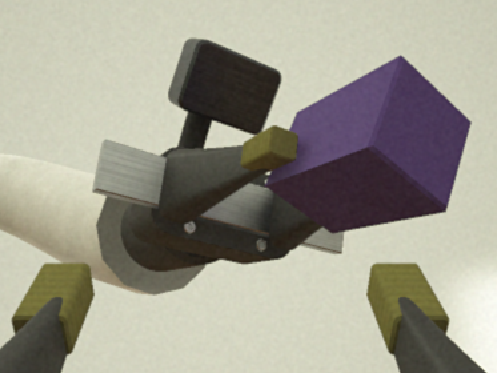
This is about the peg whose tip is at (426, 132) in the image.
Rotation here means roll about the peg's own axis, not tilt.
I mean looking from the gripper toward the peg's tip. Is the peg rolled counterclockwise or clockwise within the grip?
counterclockwise
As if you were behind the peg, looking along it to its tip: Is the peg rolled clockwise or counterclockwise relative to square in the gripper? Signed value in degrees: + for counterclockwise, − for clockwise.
17
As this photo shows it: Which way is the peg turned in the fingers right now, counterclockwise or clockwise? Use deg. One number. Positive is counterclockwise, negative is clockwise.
-17
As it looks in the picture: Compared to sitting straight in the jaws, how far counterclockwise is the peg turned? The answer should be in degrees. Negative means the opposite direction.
-17
